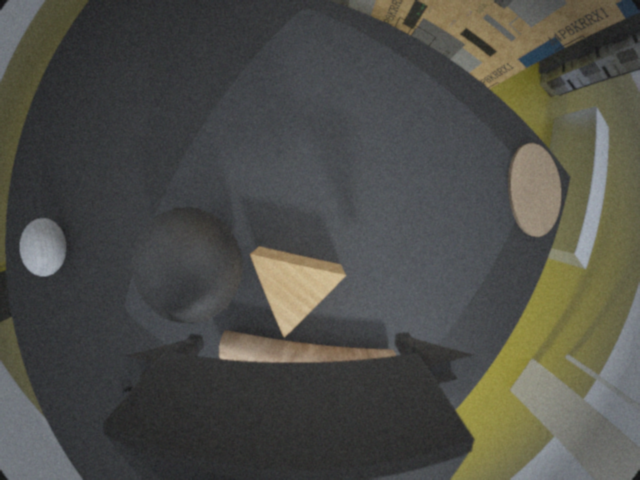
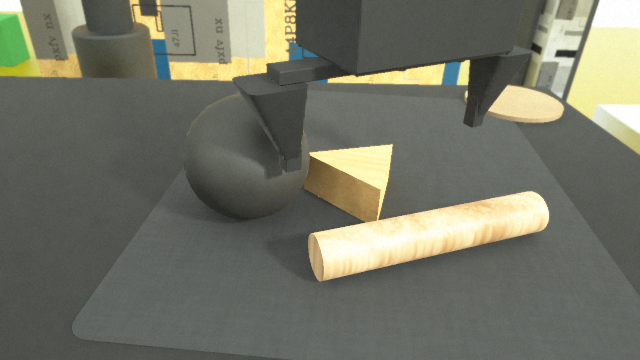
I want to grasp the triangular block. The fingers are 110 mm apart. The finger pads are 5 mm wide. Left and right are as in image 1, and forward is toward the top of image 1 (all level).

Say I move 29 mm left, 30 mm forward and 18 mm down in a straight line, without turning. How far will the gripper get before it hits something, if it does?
About 9 mm
